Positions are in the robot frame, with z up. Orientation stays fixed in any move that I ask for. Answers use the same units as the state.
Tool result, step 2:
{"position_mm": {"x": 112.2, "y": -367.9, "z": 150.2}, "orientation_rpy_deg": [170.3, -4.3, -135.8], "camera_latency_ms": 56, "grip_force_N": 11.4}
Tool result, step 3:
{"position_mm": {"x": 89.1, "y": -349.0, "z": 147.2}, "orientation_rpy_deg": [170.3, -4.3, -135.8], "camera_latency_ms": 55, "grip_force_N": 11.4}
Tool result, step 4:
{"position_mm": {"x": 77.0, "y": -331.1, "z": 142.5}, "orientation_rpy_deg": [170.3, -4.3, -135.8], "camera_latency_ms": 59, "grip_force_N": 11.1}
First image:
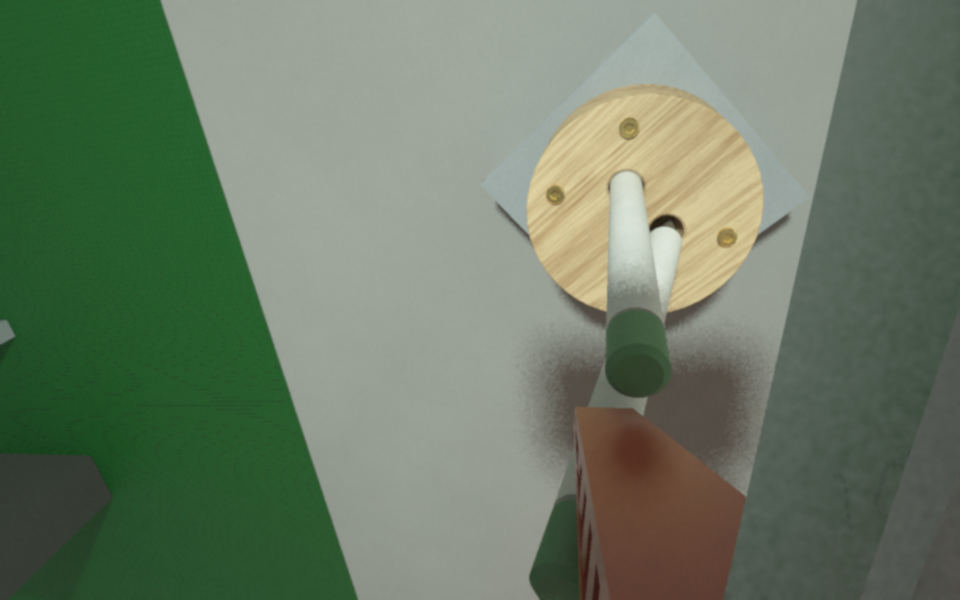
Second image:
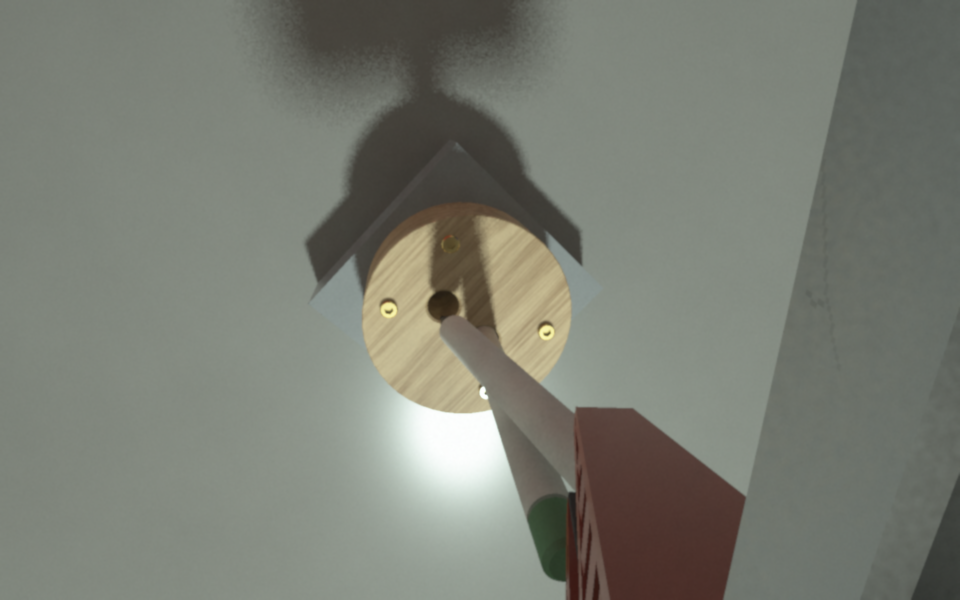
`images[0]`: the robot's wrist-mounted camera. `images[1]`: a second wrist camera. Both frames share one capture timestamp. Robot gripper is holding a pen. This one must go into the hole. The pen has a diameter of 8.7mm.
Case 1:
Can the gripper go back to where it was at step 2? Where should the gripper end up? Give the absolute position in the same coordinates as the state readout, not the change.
{"x": 112.2, "y": -367.9, "z": 150.2}
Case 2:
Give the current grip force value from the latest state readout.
11.1 N
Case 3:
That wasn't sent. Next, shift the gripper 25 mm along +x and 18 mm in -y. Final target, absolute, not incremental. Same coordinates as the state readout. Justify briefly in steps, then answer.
Now at {"x": 77.0, "y": -331.1, "z": 142.5}
Move by {"x": 25.0, "y": -18.0, "z": 0.0}
x: 77.0 + 25.0 = 102.0
y: -331.1 - 18.0 = -349.1
z: 142.5 + 0.0 = 142.5
=> {"x": 102.0, "y": -349.1, "z": 142.5}
